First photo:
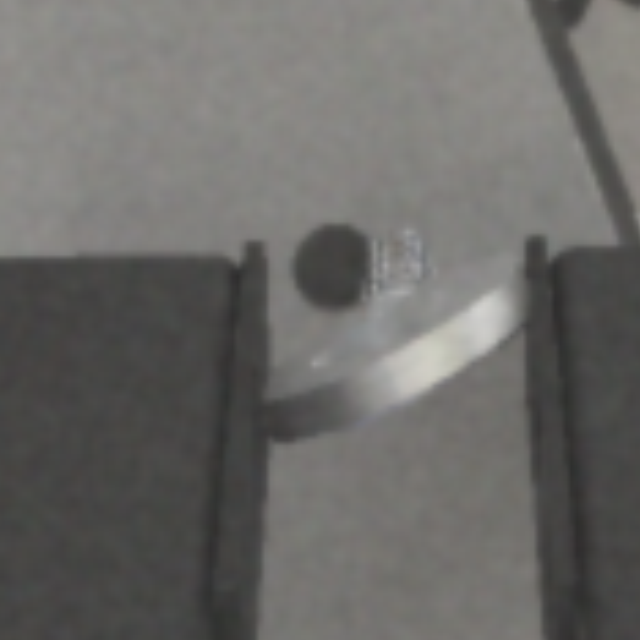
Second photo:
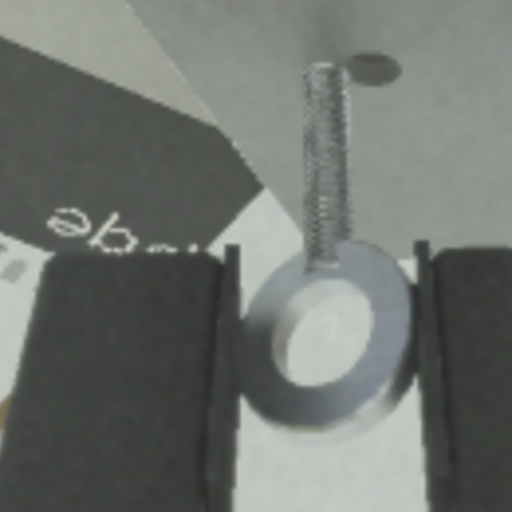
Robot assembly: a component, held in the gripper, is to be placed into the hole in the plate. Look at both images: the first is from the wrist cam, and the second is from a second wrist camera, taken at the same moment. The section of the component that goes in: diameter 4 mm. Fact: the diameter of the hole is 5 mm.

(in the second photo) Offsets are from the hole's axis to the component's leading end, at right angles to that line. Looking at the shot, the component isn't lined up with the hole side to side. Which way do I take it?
Right

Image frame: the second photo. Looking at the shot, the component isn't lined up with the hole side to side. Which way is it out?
Left

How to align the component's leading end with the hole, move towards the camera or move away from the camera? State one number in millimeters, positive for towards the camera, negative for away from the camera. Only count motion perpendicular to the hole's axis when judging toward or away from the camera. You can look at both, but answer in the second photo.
0.4

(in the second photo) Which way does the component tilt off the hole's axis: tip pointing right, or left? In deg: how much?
Left, 3°

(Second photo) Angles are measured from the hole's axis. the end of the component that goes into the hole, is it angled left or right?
left

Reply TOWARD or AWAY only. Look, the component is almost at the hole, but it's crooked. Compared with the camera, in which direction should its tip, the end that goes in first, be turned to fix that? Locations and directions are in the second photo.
TOWARD

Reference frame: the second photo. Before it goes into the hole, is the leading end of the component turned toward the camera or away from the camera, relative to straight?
away
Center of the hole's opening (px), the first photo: (335, 268)
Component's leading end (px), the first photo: (399, 264)
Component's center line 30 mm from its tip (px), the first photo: (395, 379)
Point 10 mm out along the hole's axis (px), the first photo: (340, 292)
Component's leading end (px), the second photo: (326, 75)
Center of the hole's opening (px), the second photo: (371, 69)
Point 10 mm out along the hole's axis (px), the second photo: (367, 178)
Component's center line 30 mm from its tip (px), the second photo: (329, 430)
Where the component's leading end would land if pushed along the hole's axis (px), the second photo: (326, 69)
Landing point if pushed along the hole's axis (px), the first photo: (399, 263)

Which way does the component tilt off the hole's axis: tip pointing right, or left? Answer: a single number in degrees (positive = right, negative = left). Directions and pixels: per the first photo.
3

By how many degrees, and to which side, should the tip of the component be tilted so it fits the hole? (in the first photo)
3° to the left
